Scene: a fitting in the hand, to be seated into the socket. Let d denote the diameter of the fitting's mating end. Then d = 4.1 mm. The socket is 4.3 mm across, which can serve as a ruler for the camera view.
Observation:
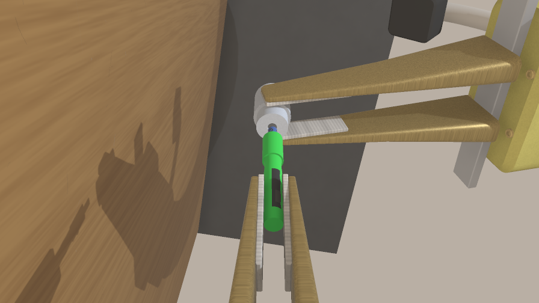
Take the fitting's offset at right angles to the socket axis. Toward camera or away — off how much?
6 mm toward the camera.

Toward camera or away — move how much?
6 mm away from the camera.
